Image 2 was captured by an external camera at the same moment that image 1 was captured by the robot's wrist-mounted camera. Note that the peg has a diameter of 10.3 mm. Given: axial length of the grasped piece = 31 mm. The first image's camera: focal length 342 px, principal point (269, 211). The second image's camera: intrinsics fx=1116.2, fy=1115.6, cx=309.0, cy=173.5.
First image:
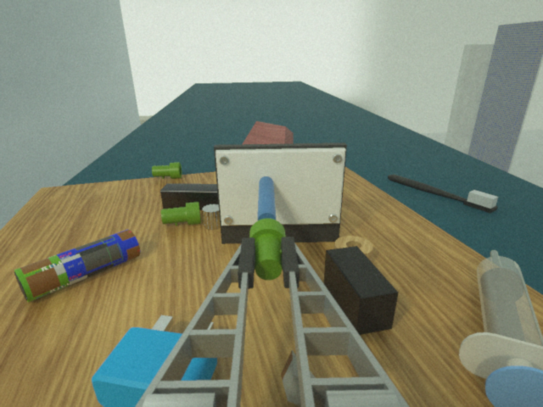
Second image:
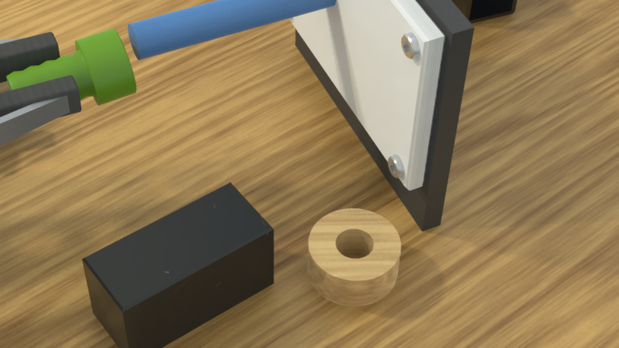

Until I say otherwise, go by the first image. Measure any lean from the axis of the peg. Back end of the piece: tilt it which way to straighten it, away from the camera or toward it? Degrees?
Toward the camera, 4°
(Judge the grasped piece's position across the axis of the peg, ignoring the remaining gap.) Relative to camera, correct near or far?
Near
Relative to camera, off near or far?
Far
